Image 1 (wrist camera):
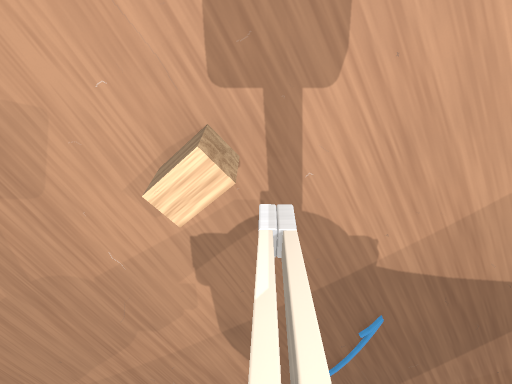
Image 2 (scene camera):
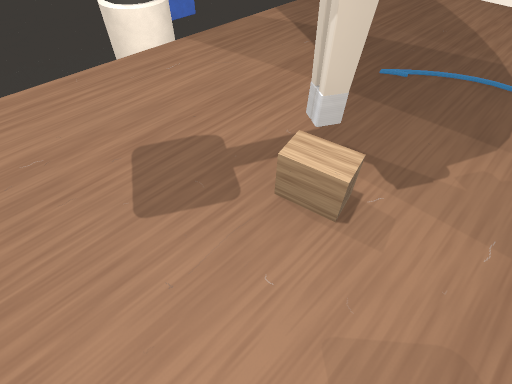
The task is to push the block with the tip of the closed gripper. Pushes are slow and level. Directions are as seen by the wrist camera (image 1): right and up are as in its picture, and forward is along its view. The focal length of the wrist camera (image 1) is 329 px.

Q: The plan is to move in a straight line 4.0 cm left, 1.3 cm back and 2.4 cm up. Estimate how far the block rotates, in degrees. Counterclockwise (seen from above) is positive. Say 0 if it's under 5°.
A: 41

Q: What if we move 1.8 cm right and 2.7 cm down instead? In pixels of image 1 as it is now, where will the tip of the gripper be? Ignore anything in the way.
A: (306, 265)

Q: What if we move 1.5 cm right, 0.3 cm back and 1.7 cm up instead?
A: (302, 188)
